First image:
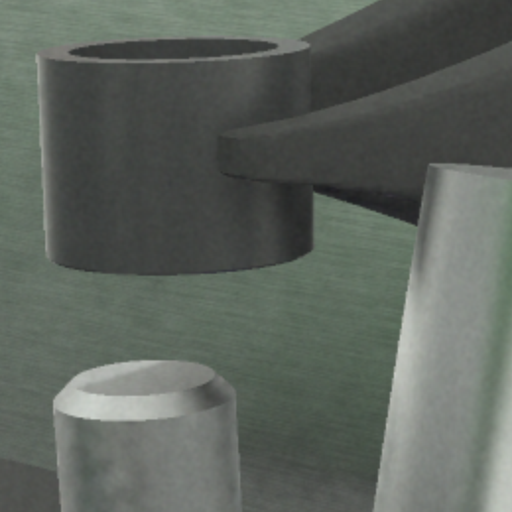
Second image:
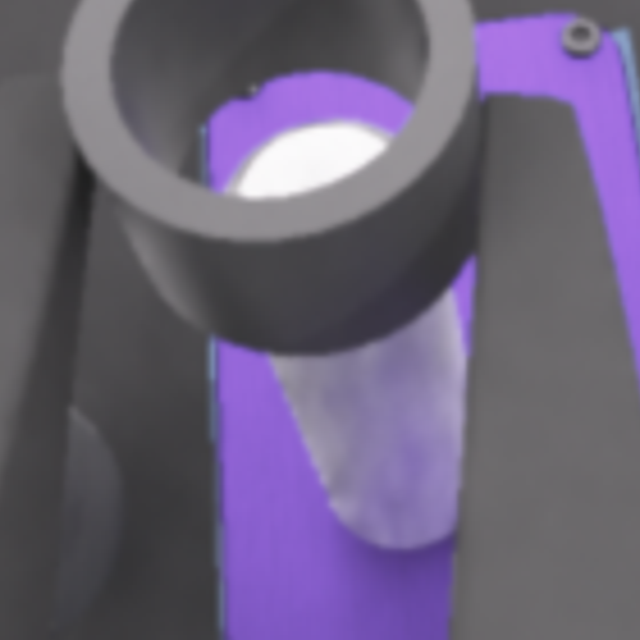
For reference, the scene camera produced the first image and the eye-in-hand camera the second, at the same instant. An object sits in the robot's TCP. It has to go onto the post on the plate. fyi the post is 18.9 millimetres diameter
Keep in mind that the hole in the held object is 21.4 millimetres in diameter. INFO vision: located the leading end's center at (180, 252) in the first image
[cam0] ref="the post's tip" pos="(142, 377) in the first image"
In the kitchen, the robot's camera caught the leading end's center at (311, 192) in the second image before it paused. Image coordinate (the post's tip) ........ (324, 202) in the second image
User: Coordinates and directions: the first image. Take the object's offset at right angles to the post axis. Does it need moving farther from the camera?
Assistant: No.

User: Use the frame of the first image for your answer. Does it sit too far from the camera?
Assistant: Yes.

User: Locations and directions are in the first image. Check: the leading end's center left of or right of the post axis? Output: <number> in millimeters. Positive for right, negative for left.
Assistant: 4.7

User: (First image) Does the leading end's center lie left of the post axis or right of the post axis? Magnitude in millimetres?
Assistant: Right, 4.7 mm

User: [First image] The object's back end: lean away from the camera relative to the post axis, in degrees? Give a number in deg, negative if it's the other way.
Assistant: 2

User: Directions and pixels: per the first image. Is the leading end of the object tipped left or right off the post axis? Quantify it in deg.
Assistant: Left, 2 deg

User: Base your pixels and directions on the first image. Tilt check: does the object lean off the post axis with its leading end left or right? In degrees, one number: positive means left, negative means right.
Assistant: 2
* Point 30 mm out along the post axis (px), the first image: (123, 86)
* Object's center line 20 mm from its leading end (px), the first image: (173, 56)
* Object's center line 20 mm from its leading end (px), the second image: (271, 58)
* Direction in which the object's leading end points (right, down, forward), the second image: [0.01, 0.44, 0.90]
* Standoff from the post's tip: 12.1 mm
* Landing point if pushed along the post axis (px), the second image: (333, 262)
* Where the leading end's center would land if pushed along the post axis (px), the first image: (187, 366)
